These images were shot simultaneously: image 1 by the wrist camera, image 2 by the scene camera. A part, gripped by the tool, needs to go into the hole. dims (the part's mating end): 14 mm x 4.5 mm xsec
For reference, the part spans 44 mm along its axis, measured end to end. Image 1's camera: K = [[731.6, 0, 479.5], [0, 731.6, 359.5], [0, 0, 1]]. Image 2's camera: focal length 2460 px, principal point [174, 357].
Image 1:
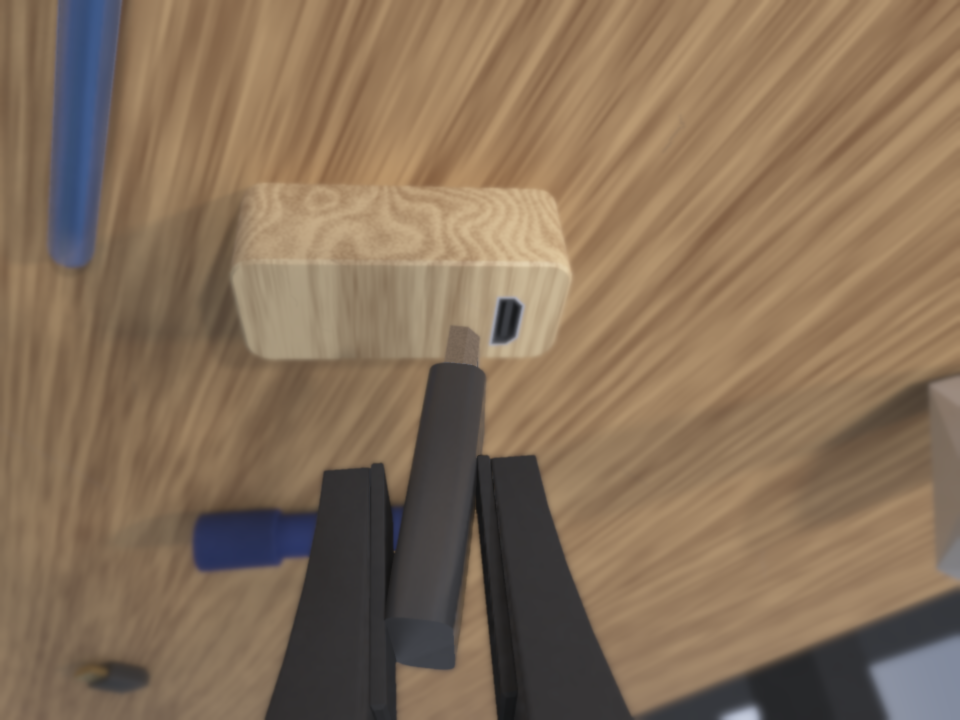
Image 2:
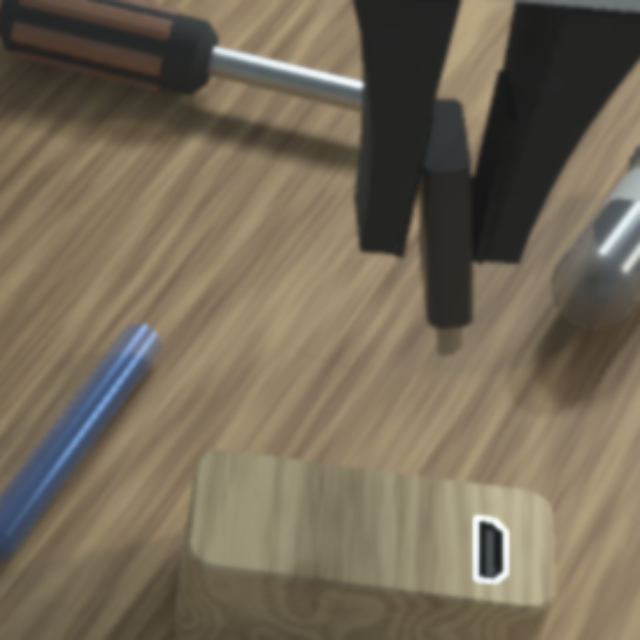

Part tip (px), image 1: [465, 354]
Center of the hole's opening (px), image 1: [507, 321]
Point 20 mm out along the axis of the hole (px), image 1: [518, 400]
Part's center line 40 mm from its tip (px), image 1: [427, 608]
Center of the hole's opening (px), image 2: [490, 550]
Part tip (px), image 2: [447, 329]
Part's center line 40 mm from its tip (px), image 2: [443, 155]
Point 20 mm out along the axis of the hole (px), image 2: [512, 473]
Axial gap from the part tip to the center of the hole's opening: 28.6 mm
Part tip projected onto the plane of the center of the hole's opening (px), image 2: [419, 440]
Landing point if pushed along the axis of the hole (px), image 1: [453, 229]
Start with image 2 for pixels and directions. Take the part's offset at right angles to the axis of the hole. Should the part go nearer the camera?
Yes
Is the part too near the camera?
No
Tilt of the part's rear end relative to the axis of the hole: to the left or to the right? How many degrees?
Left, 10.7°
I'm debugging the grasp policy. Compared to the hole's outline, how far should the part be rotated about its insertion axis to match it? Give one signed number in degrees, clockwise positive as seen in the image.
5.1°
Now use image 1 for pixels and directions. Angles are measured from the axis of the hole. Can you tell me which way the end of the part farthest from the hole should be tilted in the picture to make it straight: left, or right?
Right
